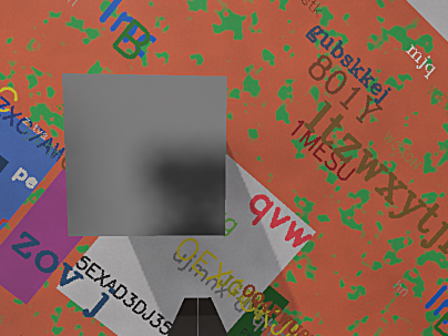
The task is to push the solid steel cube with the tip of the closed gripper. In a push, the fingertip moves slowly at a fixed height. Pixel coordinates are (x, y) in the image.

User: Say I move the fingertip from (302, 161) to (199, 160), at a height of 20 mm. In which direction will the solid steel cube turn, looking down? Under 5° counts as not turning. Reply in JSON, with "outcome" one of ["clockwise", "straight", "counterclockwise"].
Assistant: {"outcome": "straight"}
